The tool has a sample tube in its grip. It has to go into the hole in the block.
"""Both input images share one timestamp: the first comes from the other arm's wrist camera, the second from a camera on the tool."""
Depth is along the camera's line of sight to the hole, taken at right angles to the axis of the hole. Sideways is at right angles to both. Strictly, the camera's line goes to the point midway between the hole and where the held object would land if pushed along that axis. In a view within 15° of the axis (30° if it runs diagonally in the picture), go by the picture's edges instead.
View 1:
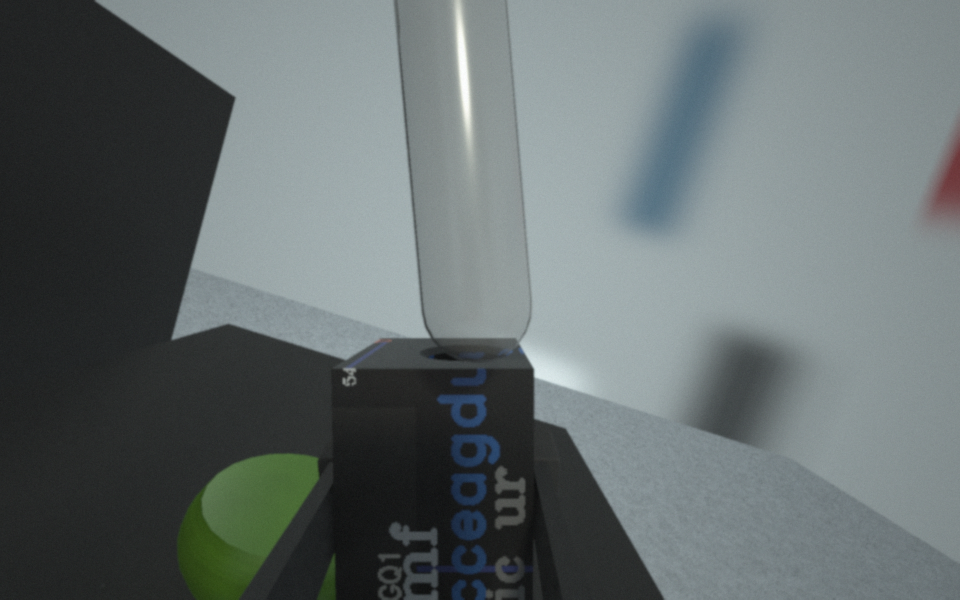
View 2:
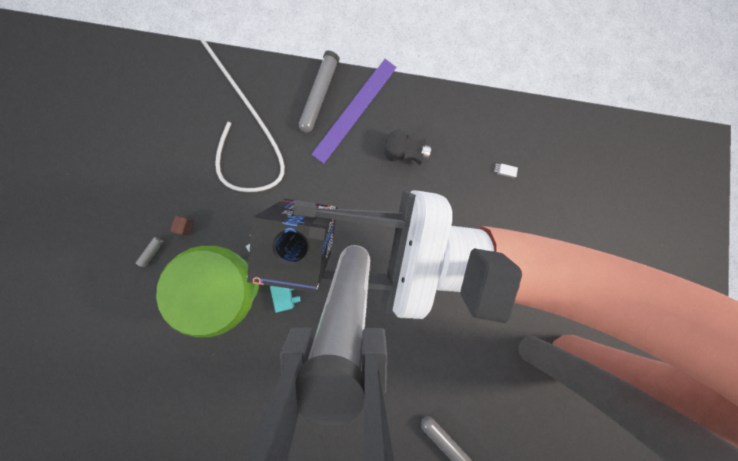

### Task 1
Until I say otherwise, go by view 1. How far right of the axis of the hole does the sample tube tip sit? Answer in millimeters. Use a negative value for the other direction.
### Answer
+4.0

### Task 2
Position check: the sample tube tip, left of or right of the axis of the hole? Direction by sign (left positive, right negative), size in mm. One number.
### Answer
-4.0

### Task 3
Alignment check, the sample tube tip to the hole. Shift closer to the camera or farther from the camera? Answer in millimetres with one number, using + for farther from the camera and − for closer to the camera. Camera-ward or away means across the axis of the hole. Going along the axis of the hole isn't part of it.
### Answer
+48.5

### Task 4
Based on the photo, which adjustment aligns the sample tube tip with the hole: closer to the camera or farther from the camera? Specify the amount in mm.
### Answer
farther, 48.5 mm

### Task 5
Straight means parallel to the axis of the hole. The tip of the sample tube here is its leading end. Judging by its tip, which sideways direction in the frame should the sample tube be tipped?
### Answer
Left

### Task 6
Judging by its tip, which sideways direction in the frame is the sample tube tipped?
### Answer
Right

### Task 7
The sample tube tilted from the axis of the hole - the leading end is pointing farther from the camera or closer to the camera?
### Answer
closer

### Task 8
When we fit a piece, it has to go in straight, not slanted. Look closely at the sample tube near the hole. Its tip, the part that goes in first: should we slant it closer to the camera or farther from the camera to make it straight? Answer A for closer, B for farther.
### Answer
B
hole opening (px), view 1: [464, 352]
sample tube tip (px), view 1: [481, 360]
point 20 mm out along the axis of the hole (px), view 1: [464, 287]
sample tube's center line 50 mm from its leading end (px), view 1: [458, 98]
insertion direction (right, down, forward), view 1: [0.00, 1.00, 0.05]
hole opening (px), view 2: [291, 247]
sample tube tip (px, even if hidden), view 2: [355, 254]
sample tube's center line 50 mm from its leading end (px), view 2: [349, 288]
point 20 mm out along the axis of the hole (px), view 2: [284, 256]
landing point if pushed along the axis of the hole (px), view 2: [356, 251]
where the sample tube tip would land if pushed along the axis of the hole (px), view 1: [481, 397]
